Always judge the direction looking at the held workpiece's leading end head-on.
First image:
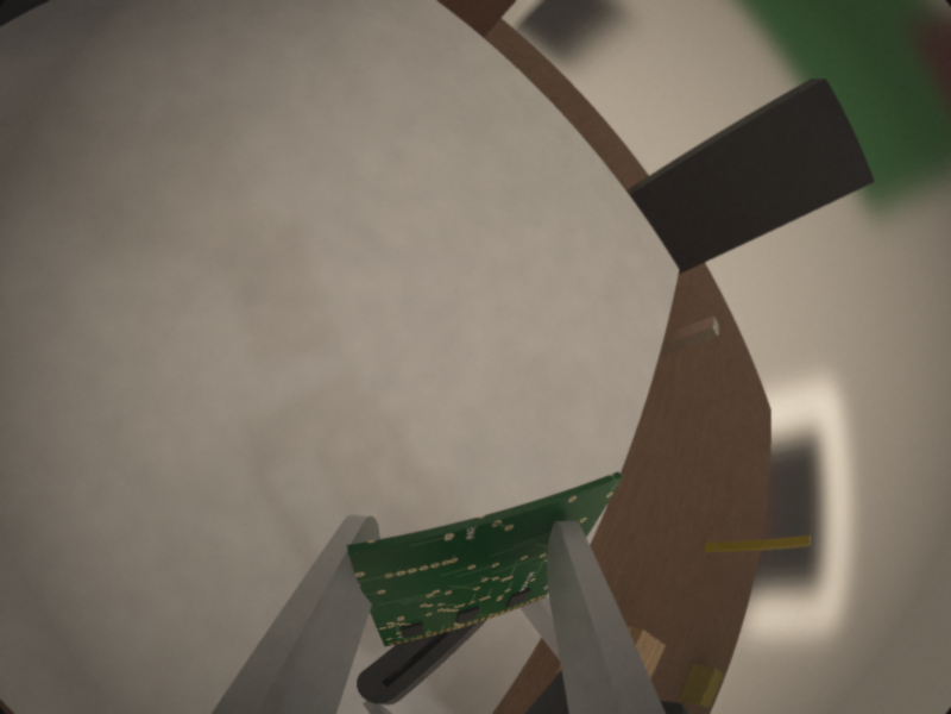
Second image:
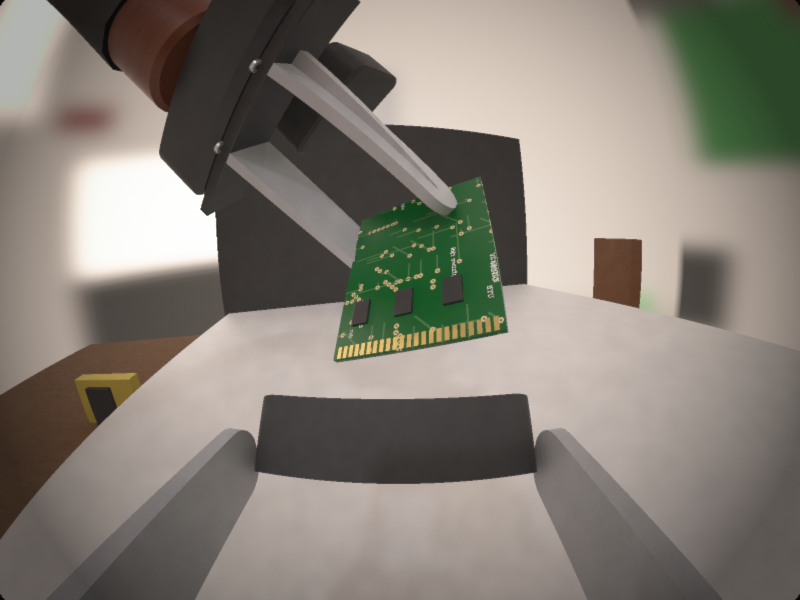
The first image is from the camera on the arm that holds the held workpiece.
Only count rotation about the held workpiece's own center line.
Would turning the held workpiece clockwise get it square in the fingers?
no
